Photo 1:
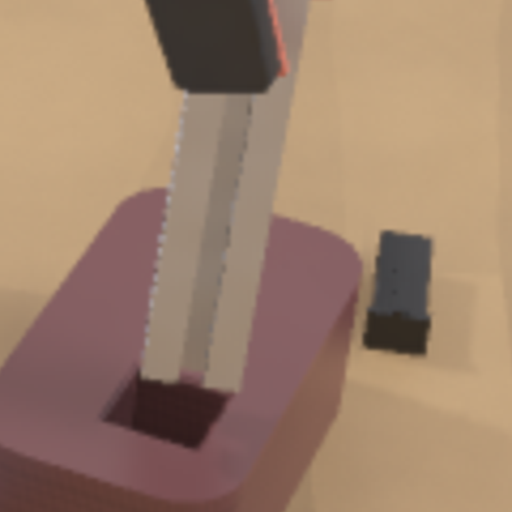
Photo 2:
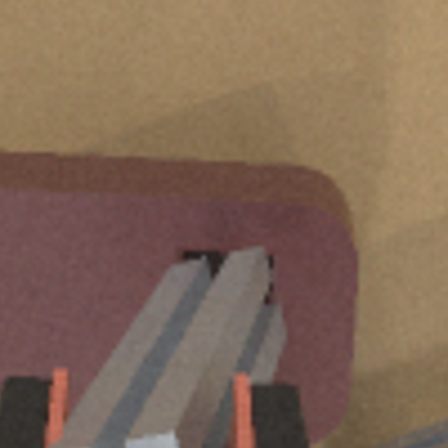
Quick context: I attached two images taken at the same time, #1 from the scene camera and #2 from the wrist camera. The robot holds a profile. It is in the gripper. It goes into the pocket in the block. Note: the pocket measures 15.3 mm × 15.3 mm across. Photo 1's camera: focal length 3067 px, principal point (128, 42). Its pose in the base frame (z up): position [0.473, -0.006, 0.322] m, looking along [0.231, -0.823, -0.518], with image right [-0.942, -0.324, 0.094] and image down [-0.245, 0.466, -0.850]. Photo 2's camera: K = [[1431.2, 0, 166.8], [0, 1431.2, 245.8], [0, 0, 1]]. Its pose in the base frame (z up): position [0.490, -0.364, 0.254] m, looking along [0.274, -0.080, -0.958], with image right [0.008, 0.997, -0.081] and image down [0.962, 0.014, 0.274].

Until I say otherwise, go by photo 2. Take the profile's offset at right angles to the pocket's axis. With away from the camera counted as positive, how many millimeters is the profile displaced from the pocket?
-3 mm

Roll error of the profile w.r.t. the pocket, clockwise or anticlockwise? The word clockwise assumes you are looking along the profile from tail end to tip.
Anticlockwise

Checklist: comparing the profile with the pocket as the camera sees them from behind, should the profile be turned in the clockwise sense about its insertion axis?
Yes

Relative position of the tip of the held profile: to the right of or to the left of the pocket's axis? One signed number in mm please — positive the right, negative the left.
+1
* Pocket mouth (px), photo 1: (167, 404)
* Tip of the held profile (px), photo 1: (192, 359)
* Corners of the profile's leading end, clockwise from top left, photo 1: (146, 326), (241, 341), (239, 392), (140, 377)
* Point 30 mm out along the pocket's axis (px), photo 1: (187, 246)
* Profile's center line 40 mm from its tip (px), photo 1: (231, 127)
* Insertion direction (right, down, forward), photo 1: [-0.09, 0.85, 0.52]
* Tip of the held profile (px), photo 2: (229, 300)
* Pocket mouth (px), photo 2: (225, 298)
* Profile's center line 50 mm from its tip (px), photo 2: (170, 419)
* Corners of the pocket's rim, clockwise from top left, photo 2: (180, 251), (274, 256), (269, 344), (177, 339)
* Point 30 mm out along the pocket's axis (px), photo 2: (216, 362)
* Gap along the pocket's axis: 11 mm
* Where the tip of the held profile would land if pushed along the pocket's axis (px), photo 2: (232, 279)
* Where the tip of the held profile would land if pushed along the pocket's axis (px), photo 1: (184, 414)

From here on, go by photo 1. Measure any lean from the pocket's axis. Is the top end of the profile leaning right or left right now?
Right

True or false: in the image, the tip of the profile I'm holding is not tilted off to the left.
False
